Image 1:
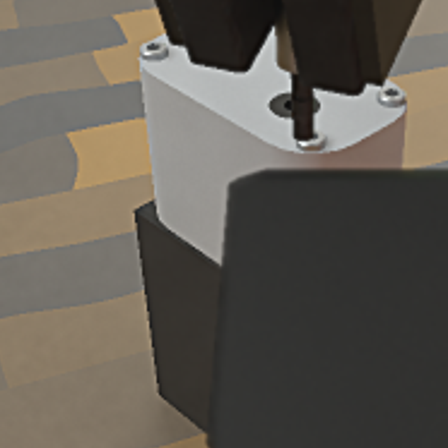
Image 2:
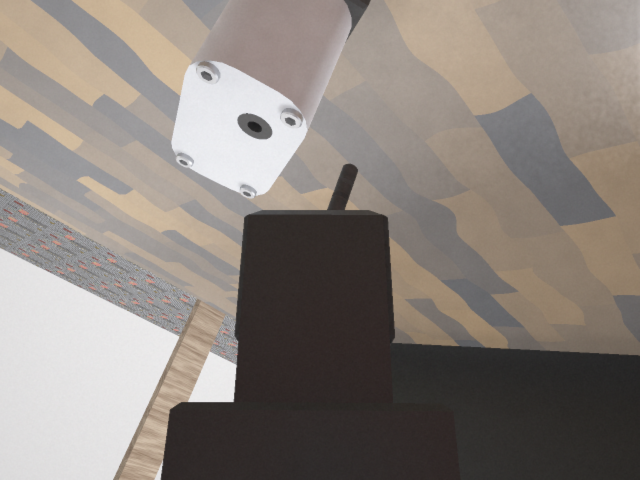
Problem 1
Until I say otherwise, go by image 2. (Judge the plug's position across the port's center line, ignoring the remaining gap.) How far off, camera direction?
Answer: 23 mm too close to the camera.
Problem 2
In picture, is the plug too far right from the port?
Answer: Yes
